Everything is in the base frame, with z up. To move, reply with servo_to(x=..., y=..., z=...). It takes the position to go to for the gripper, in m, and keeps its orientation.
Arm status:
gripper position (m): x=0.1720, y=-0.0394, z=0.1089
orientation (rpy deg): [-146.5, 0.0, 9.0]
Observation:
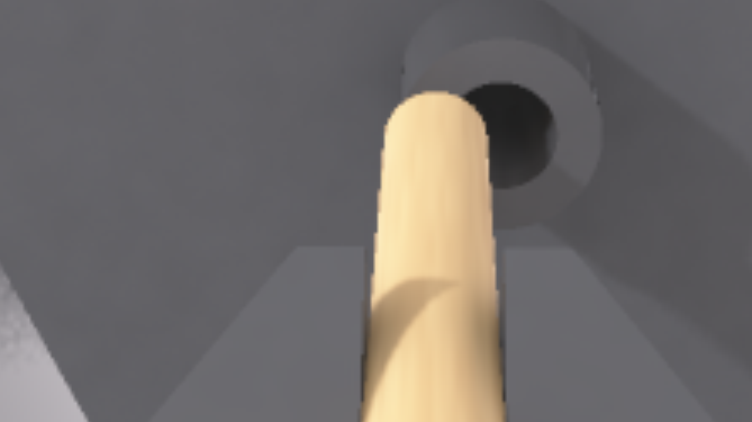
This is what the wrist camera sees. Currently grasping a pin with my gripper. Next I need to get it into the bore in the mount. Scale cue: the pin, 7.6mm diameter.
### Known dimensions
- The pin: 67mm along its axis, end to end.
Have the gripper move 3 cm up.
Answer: servo_to(x=0.1720, y=-0.0394, z=0.1389)
